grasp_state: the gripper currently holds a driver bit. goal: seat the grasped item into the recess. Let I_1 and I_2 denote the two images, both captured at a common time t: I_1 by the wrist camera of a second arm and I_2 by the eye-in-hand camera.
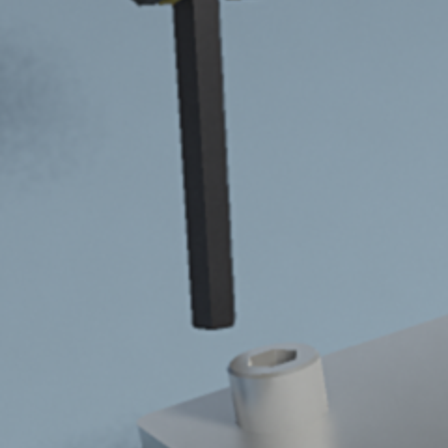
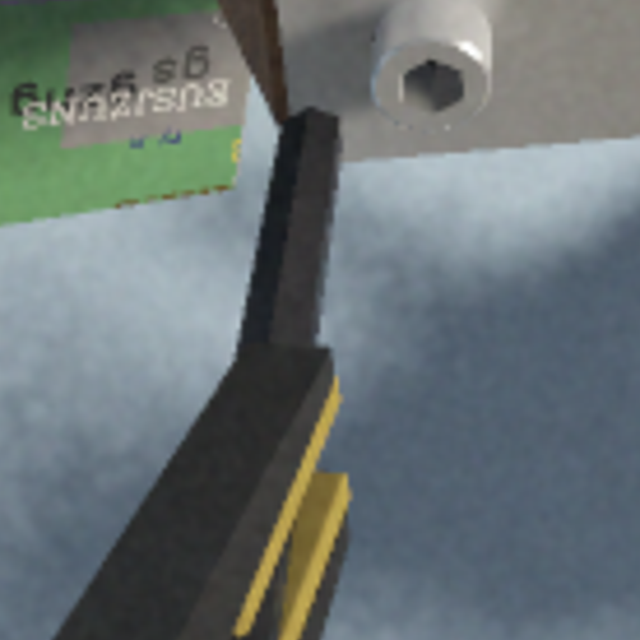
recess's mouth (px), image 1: (272, 357)
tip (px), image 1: (214, 325)
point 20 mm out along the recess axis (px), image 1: (242, 178)
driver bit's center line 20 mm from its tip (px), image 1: (204, 149)
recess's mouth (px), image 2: (432, 87)
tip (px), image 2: (312, 132)
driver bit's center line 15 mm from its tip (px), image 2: (294, 240)
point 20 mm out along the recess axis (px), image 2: (427, 254)
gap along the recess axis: 2.2 mm
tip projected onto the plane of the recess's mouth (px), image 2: (314, 115)
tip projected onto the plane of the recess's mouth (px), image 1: (217, 343)
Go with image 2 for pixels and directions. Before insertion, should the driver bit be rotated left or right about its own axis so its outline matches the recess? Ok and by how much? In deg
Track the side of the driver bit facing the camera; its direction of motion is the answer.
1 deg right
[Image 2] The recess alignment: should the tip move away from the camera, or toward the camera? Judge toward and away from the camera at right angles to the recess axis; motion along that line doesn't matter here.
toward
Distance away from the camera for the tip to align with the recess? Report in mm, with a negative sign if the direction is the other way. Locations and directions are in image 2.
-3.3
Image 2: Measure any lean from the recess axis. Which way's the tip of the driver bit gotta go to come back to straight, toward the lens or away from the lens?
Toward
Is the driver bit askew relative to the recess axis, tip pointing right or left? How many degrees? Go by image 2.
1 deg right
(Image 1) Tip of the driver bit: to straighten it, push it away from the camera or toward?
Away
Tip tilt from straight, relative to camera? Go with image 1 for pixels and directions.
3° toward the camera.
